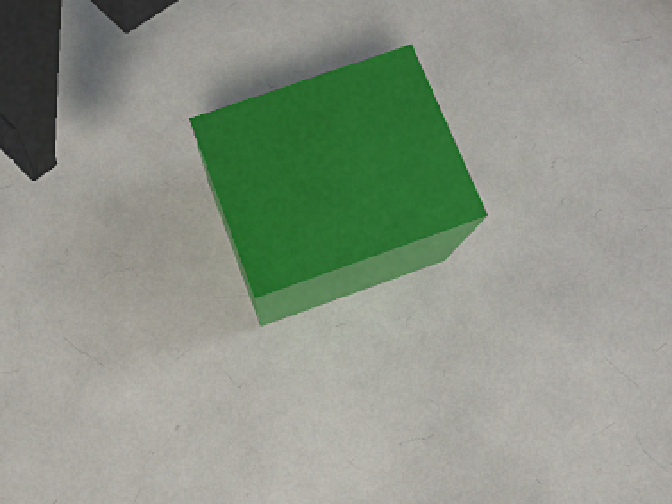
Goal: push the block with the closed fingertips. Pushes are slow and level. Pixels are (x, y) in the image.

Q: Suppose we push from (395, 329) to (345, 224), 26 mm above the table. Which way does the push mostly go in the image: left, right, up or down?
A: up

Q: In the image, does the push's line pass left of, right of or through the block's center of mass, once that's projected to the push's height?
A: Through it

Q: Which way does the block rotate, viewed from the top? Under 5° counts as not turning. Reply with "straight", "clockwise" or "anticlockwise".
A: straight
